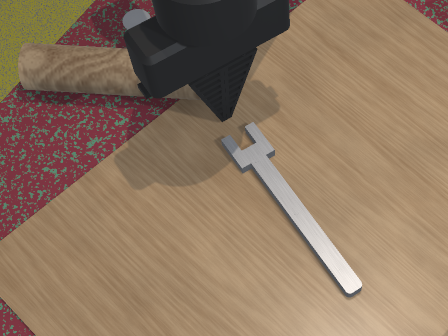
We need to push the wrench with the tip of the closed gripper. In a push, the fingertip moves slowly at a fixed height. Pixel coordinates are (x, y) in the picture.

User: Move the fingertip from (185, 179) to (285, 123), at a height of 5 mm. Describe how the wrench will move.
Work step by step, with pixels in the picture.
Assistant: In the picture, it goes mostly right.
The center of mass is at (288, 201).
The push's line passes above the center of mass.
Pushing right, above the center of mass, turns it clockwise.
Answer: It slides, and turns clockwise by about 30° (seen from above).
